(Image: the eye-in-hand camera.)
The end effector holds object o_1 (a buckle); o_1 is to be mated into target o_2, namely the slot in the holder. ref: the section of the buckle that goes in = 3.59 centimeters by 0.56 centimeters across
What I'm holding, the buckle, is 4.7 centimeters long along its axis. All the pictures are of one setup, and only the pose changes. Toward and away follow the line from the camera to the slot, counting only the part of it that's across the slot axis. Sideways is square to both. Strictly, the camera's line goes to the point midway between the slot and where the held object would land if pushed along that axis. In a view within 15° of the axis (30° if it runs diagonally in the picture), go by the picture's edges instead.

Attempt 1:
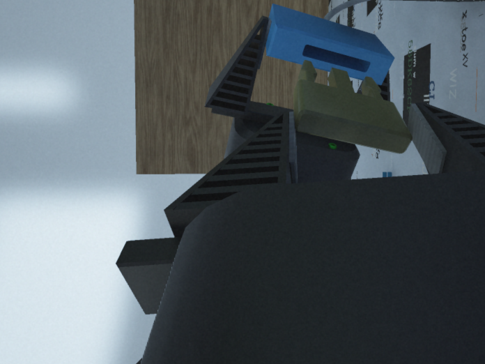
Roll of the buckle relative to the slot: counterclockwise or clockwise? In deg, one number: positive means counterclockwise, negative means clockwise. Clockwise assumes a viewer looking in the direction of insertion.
1.6

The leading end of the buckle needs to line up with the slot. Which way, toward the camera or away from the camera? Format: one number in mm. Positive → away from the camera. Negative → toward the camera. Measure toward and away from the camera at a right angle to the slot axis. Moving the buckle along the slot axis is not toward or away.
5.7

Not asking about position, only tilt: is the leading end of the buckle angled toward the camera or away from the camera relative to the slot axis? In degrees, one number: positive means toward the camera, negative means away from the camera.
-3.5

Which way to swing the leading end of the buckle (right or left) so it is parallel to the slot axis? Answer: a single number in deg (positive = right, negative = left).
-3.2

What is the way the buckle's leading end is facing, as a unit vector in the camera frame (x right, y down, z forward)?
[-0.05, -0.54, 0.84]

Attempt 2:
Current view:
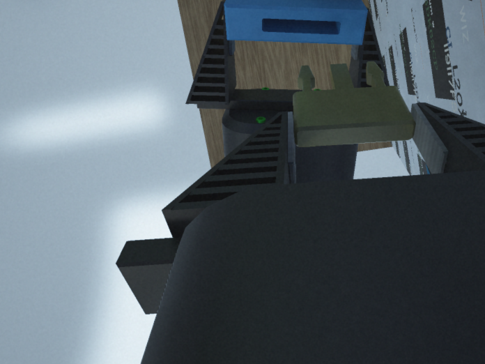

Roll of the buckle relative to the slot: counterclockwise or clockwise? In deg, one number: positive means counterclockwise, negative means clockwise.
6.0

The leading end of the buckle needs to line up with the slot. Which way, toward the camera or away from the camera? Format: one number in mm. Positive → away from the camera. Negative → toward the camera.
-14.6

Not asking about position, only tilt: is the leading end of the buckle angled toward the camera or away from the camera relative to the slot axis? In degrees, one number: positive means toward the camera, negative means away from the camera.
0.0

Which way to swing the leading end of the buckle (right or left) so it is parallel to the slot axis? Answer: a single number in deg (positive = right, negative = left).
0.0

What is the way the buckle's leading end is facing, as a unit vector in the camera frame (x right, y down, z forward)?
[-0.04, -0.59, 0.80]

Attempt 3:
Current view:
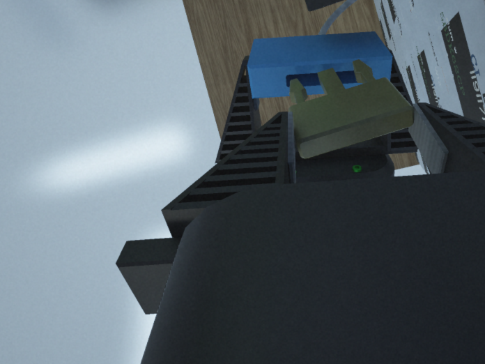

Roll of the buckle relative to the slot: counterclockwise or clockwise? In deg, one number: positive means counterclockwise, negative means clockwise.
11.4

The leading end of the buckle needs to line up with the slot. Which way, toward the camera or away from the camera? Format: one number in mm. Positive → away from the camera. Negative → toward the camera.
3.5

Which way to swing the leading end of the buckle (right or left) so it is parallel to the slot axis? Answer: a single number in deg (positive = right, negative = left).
6.6

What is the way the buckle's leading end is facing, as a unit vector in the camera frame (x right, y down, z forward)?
[-0.16, -0.53, 0.83]

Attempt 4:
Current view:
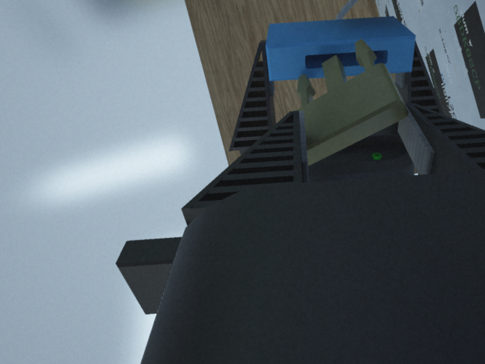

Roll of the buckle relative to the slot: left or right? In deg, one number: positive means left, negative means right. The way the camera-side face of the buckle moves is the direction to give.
31.2

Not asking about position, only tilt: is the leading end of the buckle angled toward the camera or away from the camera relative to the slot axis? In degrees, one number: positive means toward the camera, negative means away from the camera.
9.8

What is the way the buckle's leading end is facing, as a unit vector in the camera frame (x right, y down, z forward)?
[-0.07, -0.65, 0.75]

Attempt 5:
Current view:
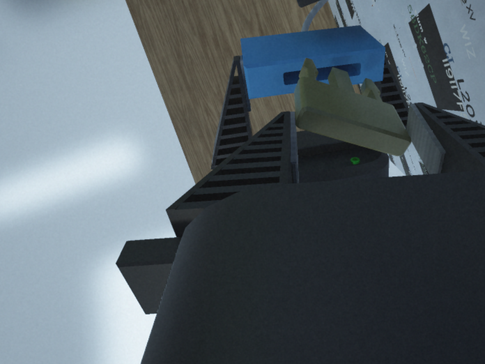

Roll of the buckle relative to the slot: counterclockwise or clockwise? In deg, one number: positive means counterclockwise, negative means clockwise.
-23.4

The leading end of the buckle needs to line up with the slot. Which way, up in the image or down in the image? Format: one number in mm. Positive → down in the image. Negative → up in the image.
2.0

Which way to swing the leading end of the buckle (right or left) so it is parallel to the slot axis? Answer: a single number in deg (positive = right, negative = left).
-8.8

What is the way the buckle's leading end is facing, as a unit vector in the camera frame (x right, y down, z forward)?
[-0.05, -0.54, 0.84]
